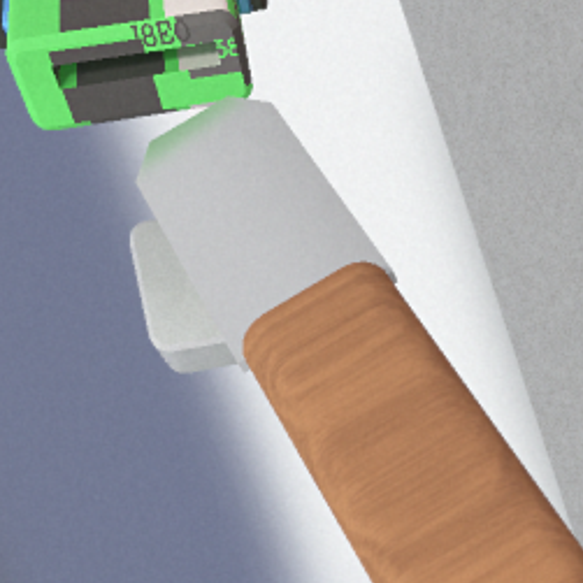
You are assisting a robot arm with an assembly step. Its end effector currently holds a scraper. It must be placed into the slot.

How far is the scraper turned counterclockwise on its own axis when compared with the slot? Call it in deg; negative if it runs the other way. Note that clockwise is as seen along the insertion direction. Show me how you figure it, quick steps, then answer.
Across its leading end, its midline runs from [151, 144] to [229, 98]
Matched to the slot, that would run from [146, 134] to [232, 108]
So it's rolled about 13° counterclockwise
So: 13

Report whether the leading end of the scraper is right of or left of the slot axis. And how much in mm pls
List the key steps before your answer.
Leading end at [190, 121], slot at [137, 65]
Gap along the axis ≈ 11.3 mm
Pushed straight in, it lands at [185, 84]
Its miss has a component of 47.1 px right
Scale that way ≈ 6.51 px/mm
Offset = 47.1 / 6.51 = 7.2 mm
So: 7.2 mm right

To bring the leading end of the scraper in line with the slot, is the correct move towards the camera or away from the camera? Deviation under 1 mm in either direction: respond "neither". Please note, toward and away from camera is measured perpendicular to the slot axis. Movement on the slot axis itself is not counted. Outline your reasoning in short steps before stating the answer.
Leading end at [190, 121], slot at [137, 65]
Gap along the axis ≈ 11.3 mm
Pushed straight in, it lands at [185, 84]
Its miss has a component of 16.5 px away from the camera
Scale that way ≈ 6.41 px/mm
Offset = 16.5 / 6.41 = 2.6 mm
So: towards

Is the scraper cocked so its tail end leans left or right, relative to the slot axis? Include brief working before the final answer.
Leading end at [190, 121]
50 mm back along its center line: [308, 307]
If it were straight, that would be at [213, 322]
The difference has a component of 97.1 px right
At about 7.64 px/mm, that's 97.1 / 7.64 = 12.7 mm
Its tail end leans asin(12.7 / 50) = 15° that way, so its leading end points left
So: right
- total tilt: 15 degrees
